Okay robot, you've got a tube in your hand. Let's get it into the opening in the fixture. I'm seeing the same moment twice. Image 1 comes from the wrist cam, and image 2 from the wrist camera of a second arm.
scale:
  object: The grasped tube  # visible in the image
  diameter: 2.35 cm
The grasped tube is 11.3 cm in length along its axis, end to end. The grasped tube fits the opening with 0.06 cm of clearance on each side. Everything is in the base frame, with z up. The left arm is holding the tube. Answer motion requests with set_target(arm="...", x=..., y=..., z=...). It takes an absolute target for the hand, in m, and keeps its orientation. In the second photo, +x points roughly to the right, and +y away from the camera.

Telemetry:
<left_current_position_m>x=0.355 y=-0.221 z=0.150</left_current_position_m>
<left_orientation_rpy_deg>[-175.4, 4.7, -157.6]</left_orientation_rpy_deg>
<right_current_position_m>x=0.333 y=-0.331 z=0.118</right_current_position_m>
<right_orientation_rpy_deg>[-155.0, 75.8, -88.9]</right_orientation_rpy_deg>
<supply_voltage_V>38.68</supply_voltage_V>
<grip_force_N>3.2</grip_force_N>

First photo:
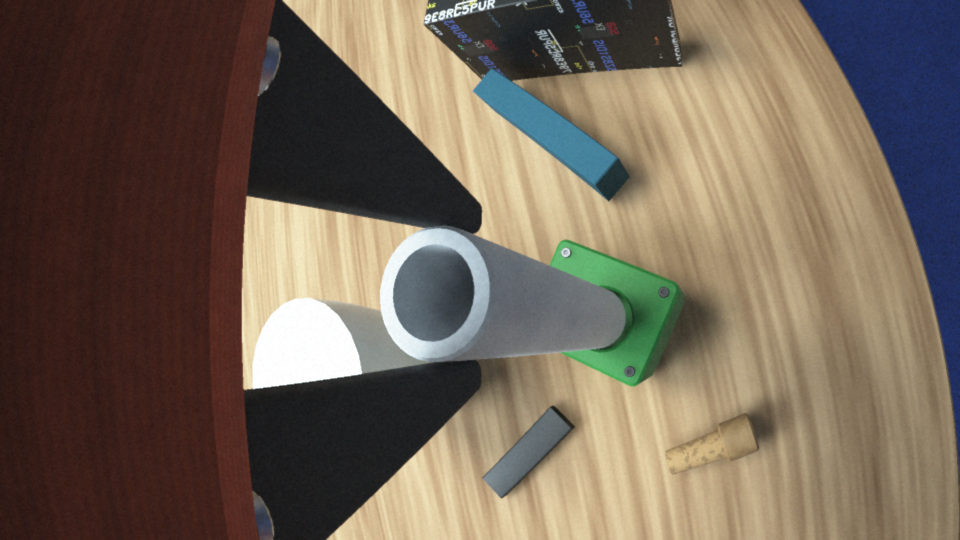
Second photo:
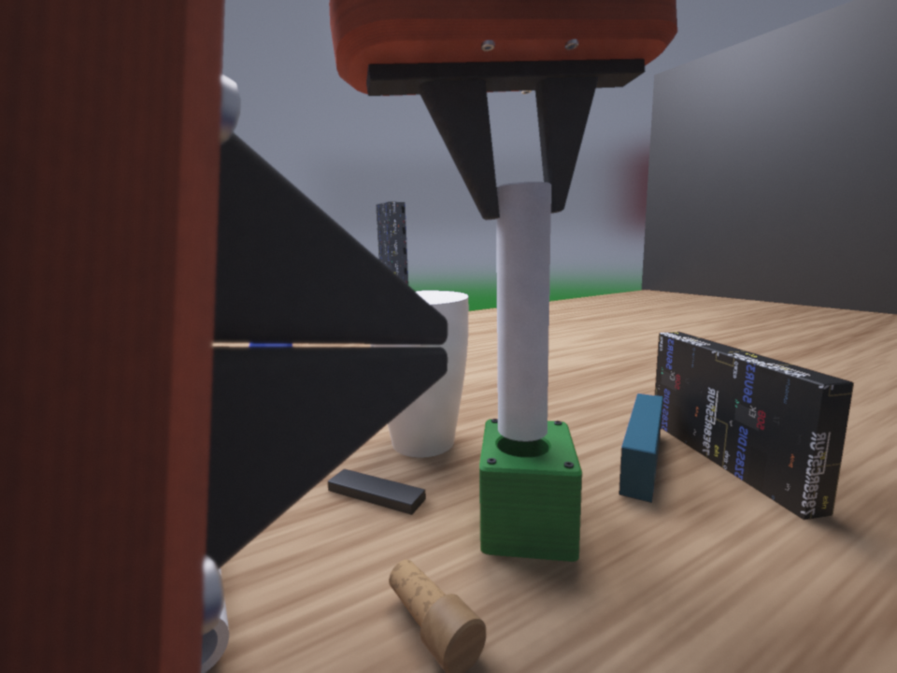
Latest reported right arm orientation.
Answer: [-155.0, 75.8, -88.9]
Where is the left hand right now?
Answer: x=0.355 y=-0.221 z=0.150
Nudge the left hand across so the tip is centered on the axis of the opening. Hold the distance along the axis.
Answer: set_target(arm="left", x=0.355, y=-0.222, z=0.150)
